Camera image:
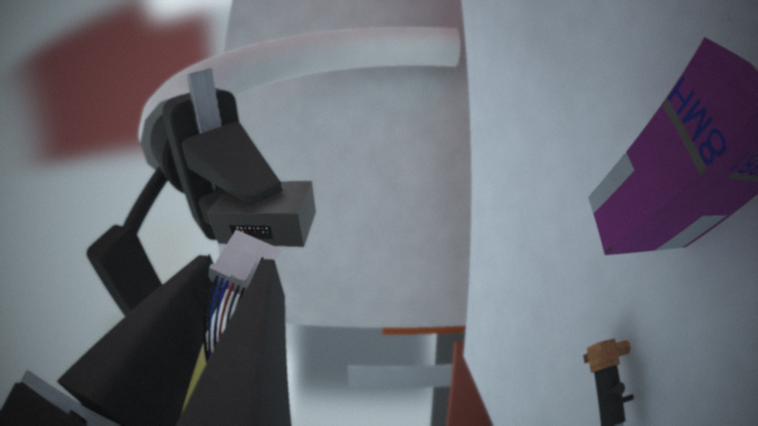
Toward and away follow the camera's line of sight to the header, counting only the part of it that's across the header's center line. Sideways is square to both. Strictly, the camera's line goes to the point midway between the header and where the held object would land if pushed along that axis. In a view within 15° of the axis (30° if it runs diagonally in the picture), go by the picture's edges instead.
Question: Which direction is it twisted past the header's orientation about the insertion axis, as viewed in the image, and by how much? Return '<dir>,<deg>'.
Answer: clockwise,26
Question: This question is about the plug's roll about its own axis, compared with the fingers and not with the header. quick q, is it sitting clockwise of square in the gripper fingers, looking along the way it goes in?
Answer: yes
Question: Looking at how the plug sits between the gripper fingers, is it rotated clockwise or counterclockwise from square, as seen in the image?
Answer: Clockwise
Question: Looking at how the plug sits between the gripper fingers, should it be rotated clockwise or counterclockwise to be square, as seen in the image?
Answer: Counterclockwise
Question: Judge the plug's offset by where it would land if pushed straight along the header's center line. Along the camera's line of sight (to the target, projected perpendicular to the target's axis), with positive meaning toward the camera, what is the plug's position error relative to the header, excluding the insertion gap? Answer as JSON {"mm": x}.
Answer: {"mm": 7.8}
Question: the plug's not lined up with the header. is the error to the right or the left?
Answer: to the right
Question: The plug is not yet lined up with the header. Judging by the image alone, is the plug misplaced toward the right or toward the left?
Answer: Toward the right
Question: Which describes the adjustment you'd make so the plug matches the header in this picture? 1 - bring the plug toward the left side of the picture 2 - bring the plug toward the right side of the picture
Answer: 1
